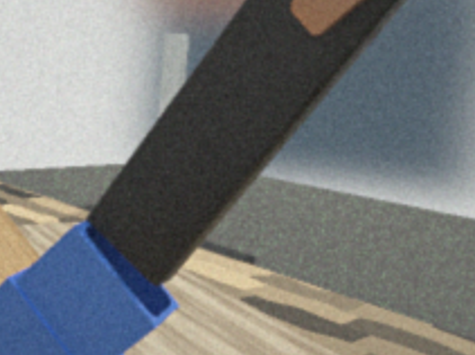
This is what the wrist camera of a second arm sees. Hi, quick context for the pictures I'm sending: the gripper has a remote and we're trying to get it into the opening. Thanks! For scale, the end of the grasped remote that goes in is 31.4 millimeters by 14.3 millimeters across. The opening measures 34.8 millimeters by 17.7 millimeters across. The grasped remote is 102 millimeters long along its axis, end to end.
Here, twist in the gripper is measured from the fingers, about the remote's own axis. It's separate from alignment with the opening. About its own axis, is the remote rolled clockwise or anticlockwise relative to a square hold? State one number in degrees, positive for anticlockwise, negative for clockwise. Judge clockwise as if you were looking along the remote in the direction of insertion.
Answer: -5
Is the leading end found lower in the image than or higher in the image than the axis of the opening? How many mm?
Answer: higher, 4 mm
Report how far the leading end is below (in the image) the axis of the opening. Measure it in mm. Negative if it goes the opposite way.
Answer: -4
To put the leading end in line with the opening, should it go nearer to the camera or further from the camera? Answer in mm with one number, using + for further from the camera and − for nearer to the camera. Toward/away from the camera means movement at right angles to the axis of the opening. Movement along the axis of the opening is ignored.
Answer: -3
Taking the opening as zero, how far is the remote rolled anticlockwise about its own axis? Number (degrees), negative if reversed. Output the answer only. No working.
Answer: -5
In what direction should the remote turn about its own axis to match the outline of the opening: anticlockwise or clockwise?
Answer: anticlockwise
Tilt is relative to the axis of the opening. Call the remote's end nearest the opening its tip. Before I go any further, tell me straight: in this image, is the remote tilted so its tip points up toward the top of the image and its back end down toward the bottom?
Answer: No
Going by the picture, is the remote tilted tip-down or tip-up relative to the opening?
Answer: tip-down
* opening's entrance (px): [129, 266]
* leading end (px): [129, 247]
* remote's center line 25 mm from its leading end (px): [176, 187]
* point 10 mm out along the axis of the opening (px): [151, 247]
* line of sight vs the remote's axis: 65 degrees
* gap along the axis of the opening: 3 mm
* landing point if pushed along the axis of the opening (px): [123, 253]
